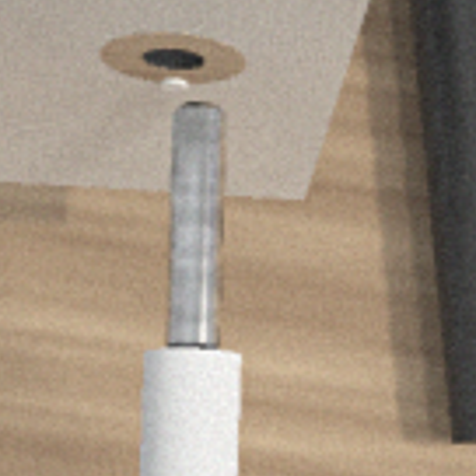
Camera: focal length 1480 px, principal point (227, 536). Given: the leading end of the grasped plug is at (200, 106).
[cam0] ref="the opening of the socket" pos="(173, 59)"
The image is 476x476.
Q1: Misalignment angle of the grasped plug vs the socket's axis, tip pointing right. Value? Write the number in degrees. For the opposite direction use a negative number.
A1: -1
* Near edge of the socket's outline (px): (173, 47)
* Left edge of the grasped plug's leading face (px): (180, 105)
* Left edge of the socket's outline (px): (141, 56)
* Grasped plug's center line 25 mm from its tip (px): (189, 451)
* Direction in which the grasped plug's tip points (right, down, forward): [0.03, -1.00, 0.00]
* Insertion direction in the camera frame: [0.05, -1.00, 0.02]
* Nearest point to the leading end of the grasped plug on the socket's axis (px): (171, 100)
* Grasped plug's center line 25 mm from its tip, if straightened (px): (181, 450)
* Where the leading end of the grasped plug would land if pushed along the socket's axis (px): (202, 65)
